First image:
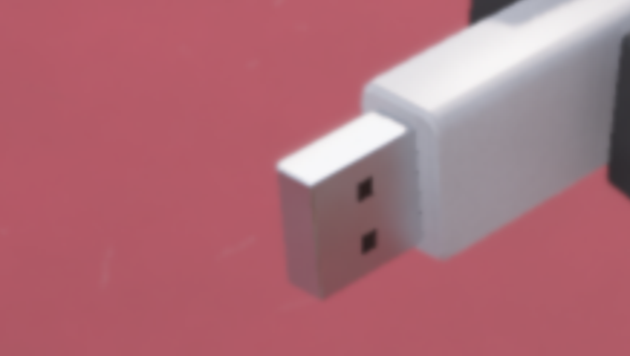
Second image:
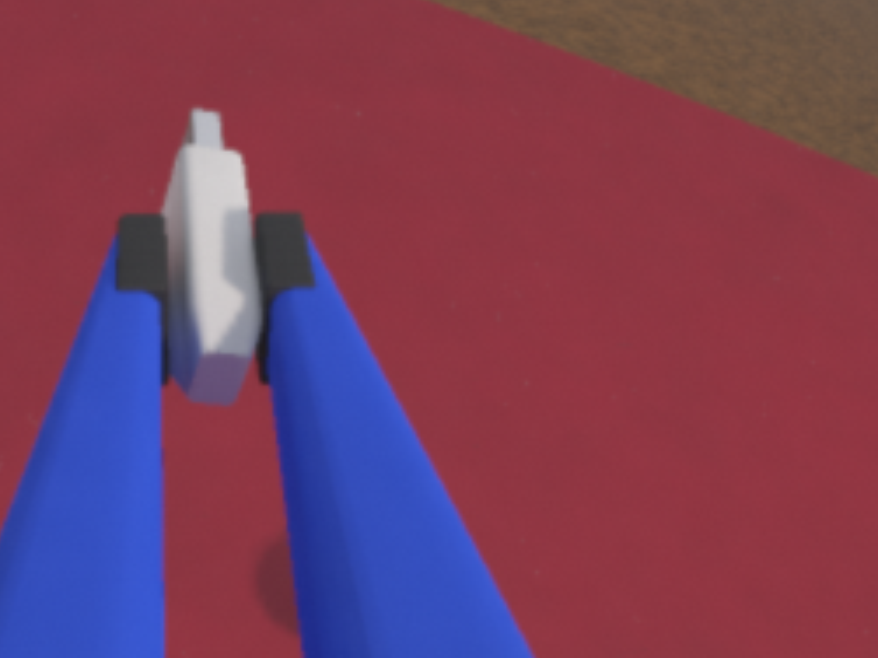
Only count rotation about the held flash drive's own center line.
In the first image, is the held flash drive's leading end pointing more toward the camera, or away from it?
toward
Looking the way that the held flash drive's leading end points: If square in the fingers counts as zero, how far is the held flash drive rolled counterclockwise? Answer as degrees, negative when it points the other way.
-12.3
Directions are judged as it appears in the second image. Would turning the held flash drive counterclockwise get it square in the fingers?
yes
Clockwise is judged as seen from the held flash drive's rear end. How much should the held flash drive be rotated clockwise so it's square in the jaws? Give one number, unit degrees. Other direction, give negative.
-12.3
